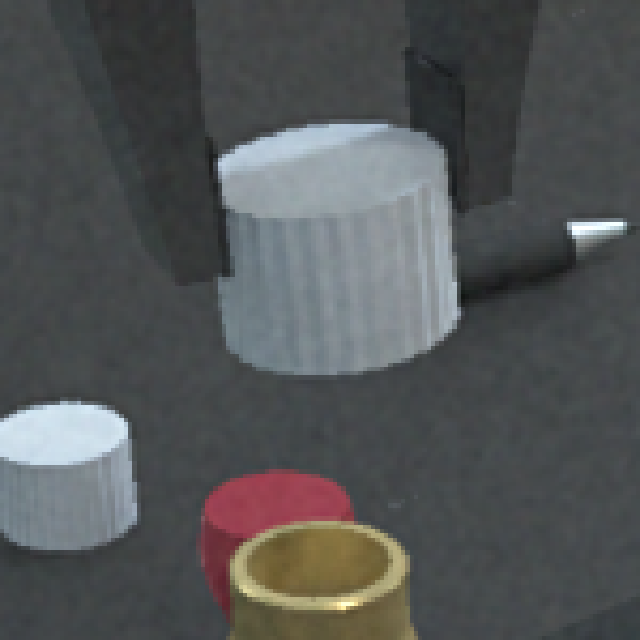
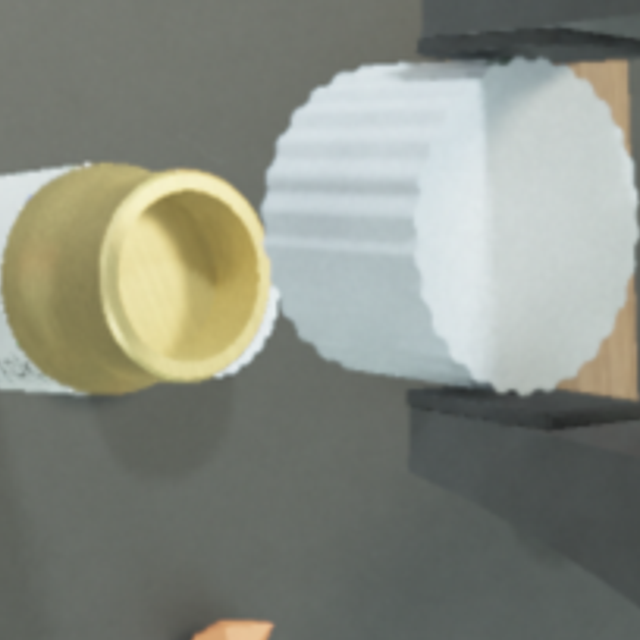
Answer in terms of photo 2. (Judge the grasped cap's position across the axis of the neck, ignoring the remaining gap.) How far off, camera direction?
0.8 mm too close to the camera.

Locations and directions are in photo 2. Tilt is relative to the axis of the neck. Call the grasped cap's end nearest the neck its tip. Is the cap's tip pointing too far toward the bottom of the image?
No

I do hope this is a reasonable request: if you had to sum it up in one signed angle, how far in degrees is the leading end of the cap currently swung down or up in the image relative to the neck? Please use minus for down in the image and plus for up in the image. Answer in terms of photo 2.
+5°

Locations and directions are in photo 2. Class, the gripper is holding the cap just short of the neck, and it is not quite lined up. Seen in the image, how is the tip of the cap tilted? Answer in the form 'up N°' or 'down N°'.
up 5°

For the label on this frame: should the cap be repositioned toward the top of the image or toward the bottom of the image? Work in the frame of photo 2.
Bottom

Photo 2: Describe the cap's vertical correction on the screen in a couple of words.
Move it down
